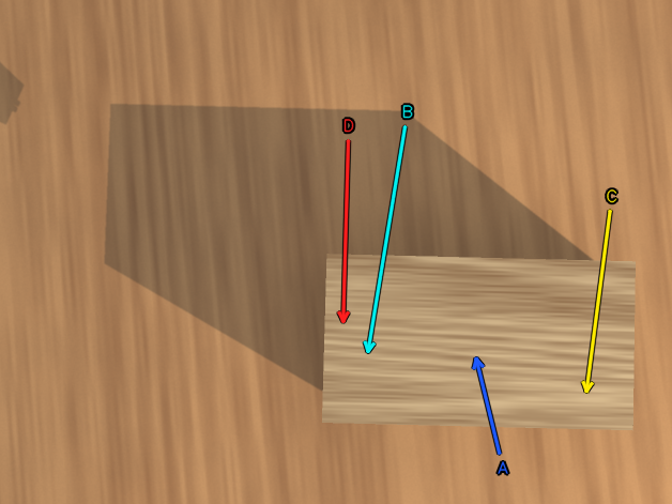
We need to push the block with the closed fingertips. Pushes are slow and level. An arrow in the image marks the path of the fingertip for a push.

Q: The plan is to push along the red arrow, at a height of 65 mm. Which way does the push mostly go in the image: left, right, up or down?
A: down

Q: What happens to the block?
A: It slides, and turns counterclockwise by about 25° (seen from above).
